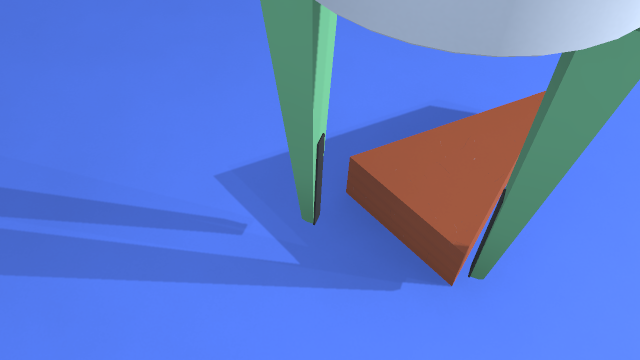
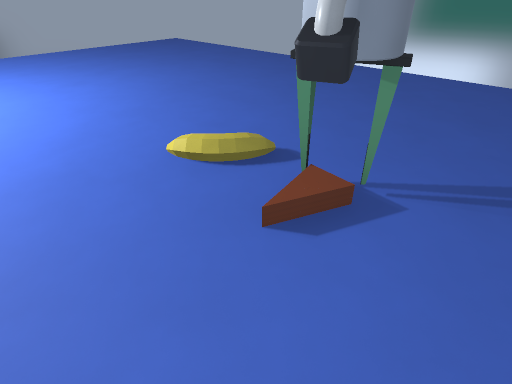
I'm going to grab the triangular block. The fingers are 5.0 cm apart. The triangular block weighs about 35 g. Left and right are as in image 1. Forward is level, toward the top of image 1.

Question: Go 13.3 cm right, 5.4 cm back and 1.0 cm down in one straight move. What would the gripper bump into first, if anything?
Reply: The triangular block
